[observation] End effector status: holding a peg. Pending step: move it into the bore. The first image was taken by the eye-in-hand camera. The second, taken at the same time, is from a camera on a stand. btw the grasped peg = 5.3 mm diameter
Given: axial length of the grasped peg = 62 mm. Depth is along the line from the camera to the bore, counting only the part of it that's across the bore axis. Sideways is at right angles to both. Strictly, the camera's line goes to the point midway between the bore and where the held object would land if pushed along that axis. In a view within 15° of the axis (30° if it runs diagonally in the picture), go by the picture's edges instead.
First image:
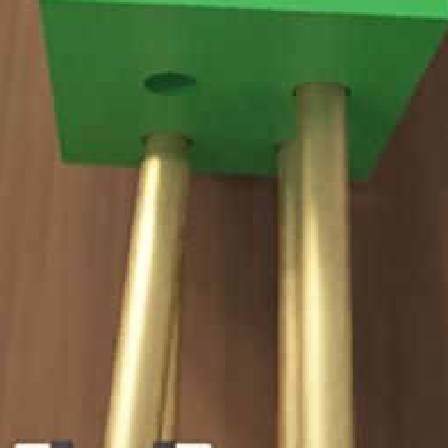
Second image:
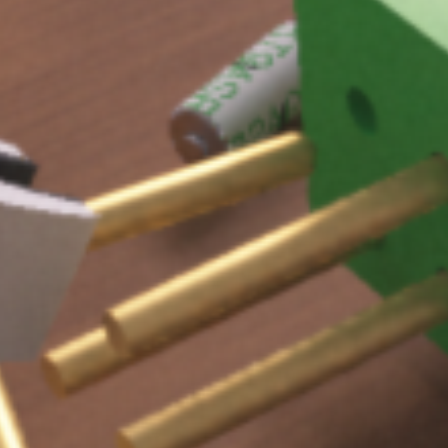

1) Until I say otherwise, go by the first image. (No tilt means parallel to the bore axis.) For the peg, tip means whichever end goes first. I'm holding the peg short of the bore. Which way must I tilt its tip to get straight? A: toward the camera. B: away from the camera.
A

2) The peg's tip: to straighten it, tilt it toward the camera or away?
Toward, by 4°.

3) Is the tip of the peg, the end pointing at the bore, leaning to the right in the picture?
Yes

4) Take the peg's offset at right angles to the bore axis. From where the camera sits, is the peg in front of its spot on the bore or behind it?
behind

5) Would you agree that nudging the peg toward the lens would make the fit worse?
No
